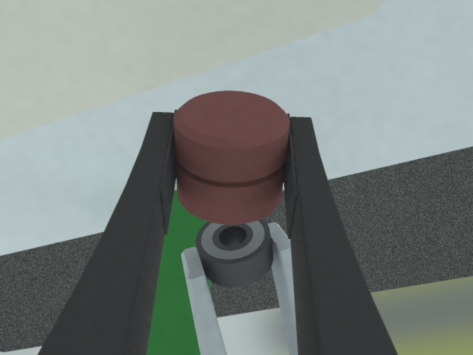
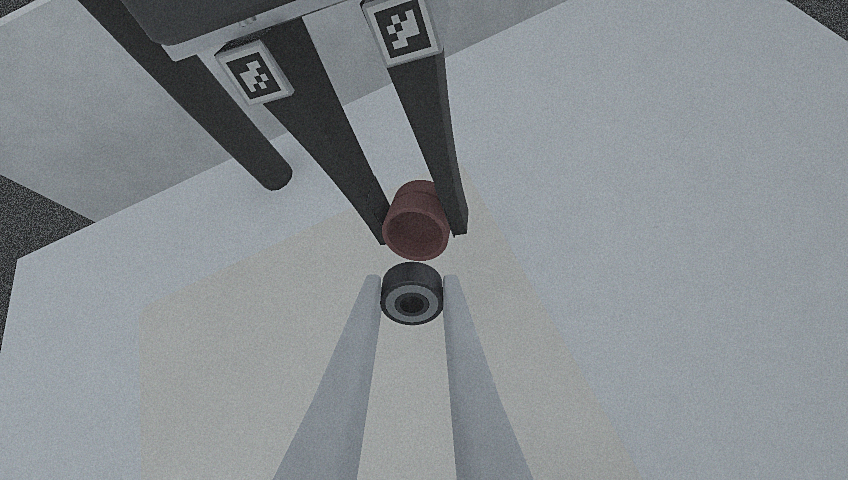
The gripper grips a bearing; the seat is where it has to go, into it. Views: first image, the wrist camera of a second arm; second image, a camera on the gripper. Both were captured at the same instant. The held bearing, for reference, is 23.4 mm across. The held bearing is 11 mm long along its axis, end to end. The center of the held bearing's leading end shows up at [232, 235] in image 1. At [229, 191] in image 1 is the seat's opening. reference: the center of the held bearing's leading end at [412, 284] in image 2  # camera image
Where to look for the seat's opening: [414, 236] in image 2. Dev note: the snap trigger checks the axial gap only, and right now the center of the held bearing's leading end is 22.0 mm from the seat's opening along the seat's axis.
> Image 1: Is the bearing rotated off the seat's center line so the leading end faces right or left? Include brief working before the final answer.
Leading end at [232, 235]
10 mm back along its center line: [237, 258]
If it were straight, that would be at [231, 259]
The difference has a component of 5.4 px right
At about 3.11 px/mm, that's 5.4 / 3.11 = 1.7 mm
Its rear end leans asin(1.7 / 10) = 10° that way, so its leading end points left
=> Left
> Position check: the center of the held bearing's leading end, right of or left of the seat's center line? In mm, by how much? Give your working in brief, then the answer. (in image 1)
Leading end at [232, 235], seat at [229, 191]
Gap along the axis ≈ 22.0 mm
Pushed straight in, it lands at [234, 177]
Its miss has a component of 4.6 px right
Scale that way ≈ 3.6 px/mm
Offset = 4.6 / 3.6 = 1.3 mm
=> Right, 1.3 mm
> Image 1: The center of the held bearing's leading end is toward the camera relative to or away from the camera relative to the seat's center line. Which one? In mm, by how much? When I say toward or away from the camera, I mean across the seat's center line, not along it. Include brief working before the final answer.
Image 1: leading end at [232, 235], seat at [229, 191]
Image 2: leading end at [412, 284], seat at [414, 236]
Let g be the gap along the axis, d the offset away from image 1's camera, and s the offset to the right in image 1
s ≈ 1.3 mm
In image 1 it looks 13.7 mm out along the axis: 0.8 g - 0.6 d = 13.7
In image 2 it looks 18.1 mm out along the axis: 0.64 g + 0.66 d - 0.39 s = 18.1
Solving: g = 22.2 mm, d = 6.7 mm
=> Away, 6.7 mm
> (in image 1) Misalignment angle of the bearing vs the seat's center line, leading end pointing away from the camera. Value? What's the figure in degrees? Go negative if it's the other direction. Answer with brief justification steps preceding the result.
Leading end at [232, 235]
10 mm back along its center line: [237, 258]
If it were straight, that would be at [231, 259]
The difference has a component of 0.5 px away from the camera
At about 2.21 px/mm, that's 0.5 / 2.21 = 0.2 mm
Its rear end leans asin(0.2 / 10) = 1° that way, so its leading end points toward the camera
=> -1
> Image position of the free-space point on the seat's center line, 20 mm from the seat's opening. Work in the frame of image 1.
[228, 246]
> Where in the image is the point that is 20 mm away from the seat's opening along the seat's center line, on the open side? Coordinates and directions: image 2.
[404, 268]
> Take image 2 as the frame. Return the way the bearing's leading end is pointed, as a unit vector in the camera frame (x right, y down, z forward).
[0.00, -0.62, 0.78]
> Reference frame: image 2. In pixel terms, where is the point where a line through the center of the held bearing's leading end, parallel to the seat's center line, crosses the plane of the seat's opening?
[422, 248]
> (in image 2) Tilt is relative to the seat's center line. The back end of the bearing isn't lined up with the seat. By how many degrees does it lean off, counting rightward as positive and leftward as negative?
+9°
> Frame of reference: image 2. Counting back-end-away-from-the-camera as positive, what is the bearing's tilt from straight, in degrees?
-4 degrees
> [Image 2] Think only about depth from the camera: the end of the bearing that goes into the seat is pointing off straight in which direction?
Away from the camera
